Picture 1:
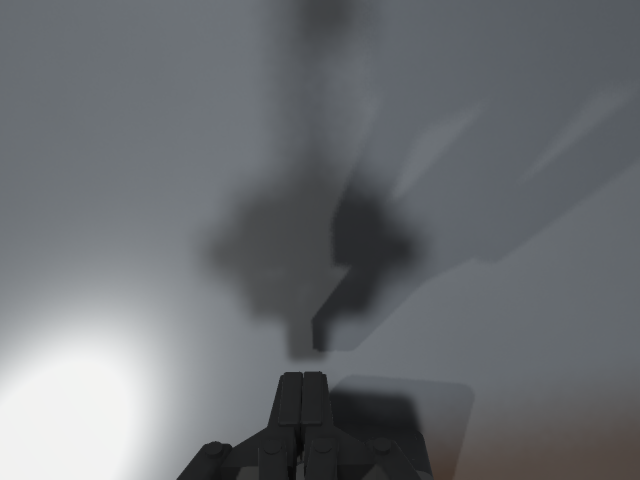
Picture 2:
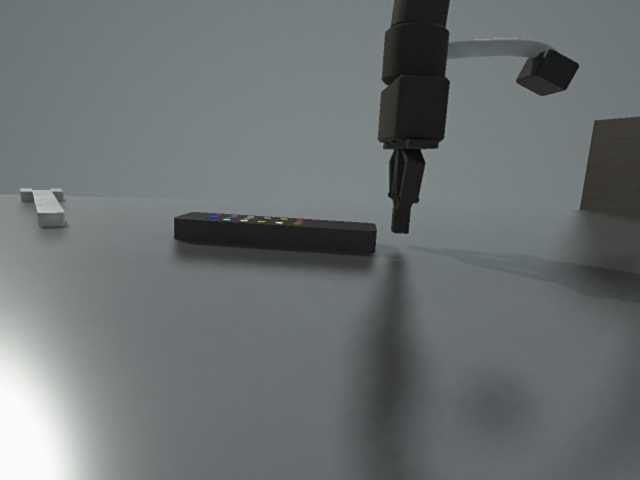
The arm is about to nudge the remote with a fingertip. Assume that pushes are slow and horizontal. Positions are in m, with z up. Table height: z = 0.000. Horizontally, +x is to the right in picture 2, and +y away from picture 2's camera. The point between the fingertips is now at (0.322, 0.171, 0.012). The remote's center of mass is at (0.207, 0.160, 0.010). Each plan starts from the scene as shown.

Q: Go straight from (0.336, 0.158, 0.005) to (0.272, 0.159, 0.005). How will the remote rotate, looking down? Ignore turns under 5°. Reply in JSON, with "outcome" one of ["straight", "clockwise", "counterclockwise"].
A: {"outcome": "straight"}

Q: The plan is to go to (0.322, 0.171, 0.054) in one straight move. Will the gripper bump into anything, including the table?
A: No

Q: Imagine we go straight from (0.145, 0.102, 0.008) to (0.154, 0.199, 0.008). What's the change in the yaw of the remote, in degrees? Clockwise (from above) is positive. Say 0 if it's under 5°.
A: 34

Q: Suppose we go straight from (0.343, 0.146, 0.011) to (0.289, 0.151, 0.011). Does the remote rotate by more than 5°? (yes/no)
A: no
